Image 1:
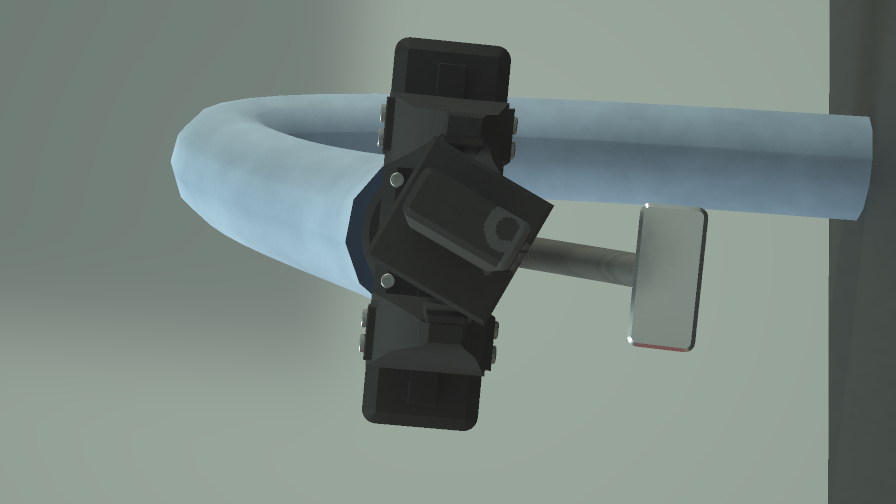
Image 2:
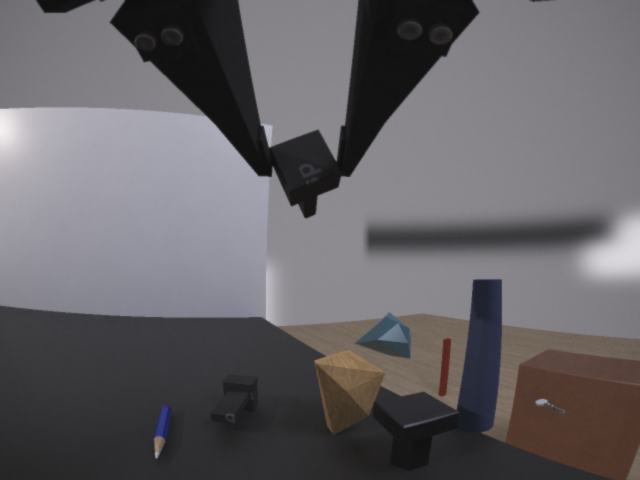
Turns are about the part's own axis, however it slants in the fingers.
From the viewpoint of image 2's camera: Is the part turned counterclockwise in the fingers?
Yes
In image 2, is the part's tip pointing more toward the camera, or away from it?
Away
